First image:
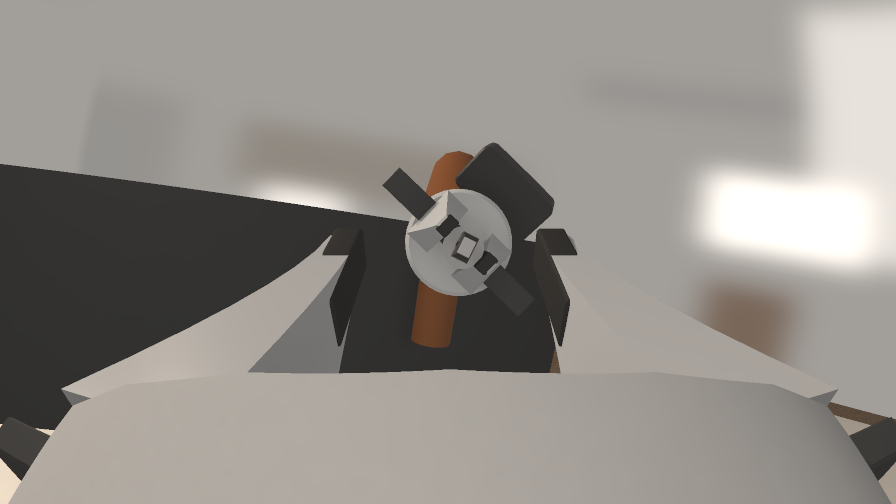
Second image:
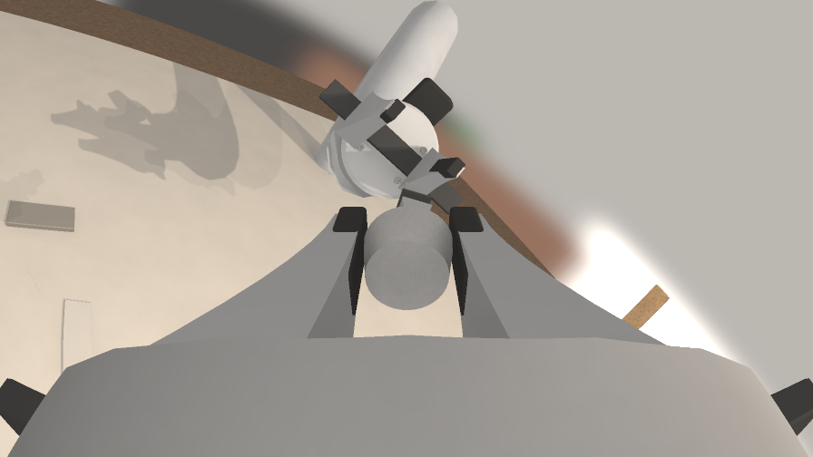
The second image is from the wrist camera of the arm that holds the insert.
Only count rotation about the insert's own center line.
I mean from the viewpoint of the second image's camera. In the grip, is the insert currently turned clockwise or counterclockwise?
Clockwise

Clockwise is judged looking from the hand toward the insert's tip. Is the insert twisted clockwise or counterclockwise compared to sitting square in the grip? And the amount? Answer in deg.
Clockwise, 17°
